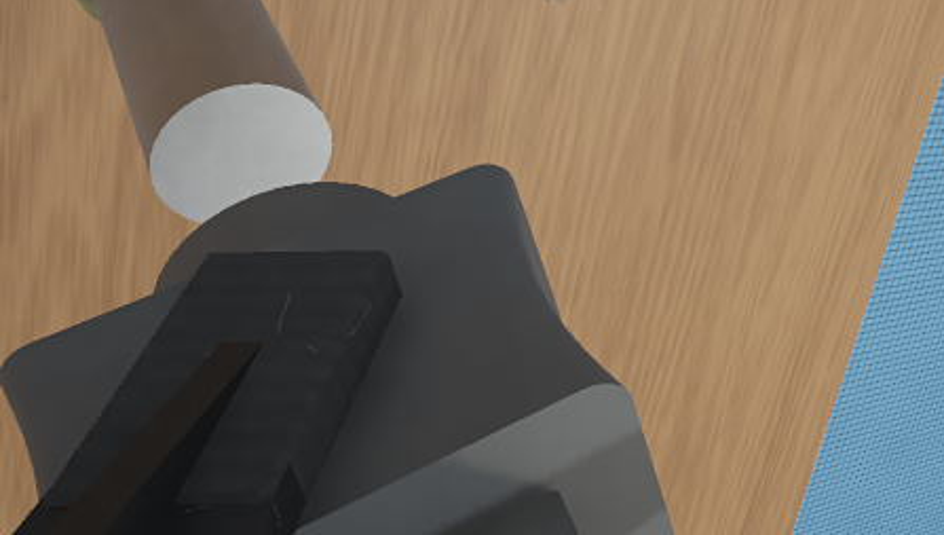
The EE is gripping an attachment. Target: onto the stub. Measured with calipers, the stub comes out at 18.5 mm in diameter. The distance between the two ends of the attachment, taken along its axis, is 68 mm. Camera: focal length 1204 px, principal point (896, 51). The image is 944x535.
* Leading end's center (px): (301, 288)
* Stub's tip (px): (244, 156)
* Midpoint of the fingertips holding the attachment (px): (359, 411)
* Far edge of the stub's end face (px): (270, 217)
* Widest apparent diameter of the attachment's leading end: 292 px
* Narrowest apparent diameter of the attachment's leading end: 199 px
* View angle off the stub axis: 33°
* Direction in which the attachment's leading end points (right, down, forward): [-0.52, -0.48, 0.71]
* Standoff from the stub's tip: 2.8 cm
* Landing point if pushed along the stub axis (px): (239, 143)
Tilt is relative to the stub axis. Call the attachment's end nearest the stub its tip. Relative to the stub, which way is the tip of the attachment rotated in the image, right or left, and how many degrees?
Right, 4 degrees
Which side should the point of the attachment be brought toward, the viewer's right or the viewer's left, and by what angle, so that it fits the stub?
The viewer's left, 4°
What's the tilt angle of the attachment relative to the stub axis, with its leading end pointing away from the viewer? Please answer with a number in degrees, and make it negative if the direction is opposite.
-1
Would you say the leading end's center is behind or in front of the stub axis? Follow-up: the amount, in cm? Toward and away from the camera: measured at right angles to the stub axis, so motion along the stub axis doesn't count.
0.2 cm in front
